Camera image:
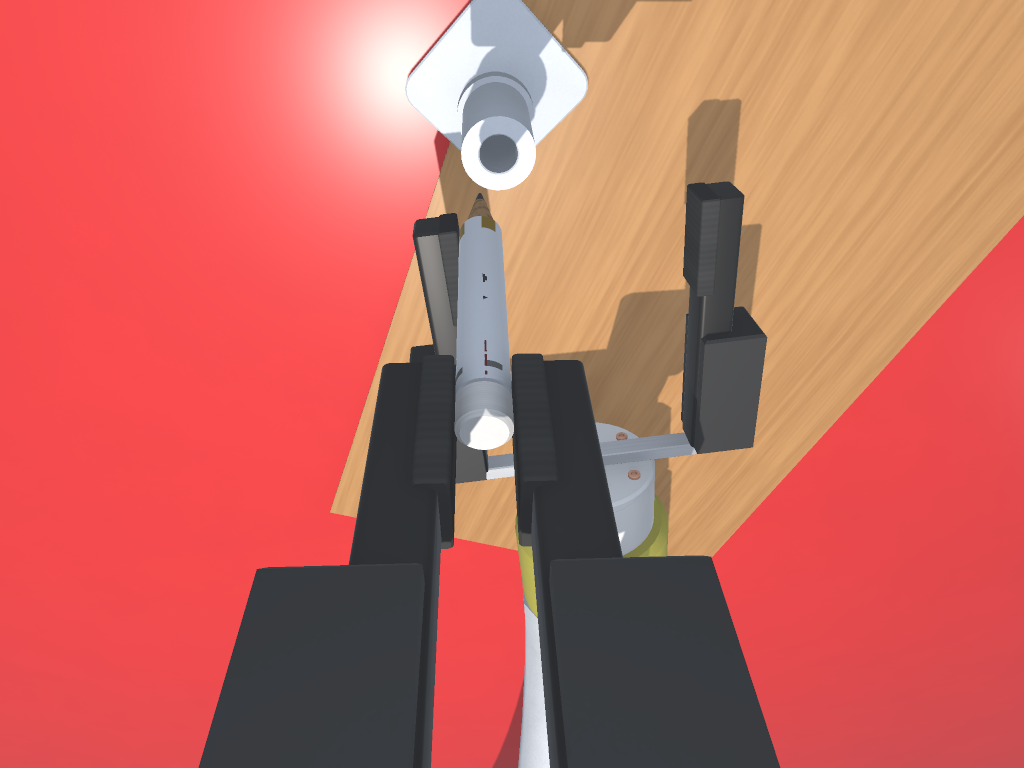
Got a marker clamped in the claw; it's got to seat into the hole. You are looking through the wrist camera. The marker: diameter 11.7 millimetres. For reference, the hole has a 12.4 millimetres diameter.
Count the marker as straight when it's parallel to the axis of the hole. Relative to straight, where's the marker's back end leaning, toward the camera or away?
It's leaning away from the camera.

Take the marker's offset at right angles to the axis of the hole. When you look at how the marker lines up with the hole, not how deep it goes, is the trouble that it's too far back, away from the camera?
Yes

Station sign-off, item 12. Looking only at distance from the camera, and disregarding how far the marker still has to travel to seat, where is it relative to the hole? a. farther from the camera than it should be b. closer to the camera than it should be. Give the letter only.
a

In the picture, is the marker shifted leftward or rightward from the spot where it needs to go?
It's shifted leftward.
